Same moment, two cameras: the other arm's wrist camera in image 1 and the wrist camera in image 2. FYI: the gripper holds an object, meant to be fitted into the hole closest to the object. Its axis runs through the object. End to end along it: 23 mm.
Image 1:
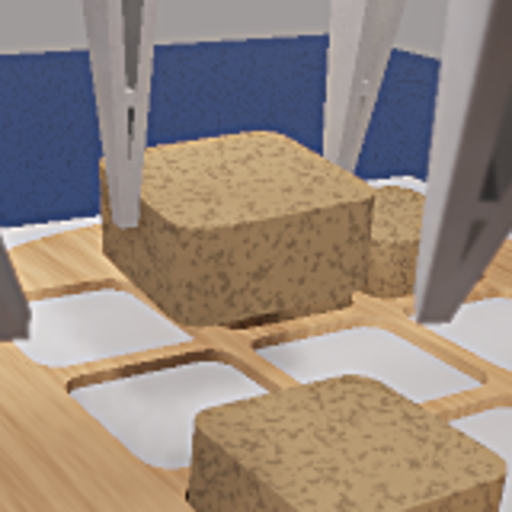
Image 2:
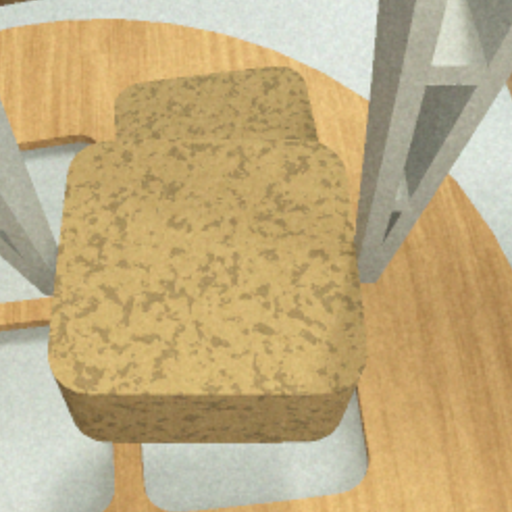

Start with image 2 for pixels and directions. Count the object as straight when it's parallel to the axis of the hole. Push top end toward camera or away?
toward
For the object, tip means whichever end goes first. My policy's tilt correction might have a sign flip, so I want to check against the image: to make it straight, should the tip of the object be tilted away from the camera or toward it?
The tip should be tilted away from the camera.
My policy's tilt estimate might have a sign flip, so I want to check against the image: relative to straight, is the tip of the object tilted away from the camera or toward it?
The tip is tilted toward the camera.
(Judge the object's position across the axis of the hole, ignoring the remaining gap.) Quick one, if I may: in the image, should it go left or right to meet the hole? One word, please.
right
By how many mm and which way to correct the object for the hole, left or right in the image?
6.1 mm right
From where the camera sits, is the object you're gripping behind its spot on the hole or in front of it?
Behind
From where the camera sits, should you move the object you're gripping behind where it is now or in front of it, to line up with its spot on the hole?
In front
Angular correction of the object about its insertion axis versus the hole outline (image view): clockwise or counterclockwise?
counterclockwise
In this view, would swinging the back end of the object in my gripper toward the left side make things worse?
No
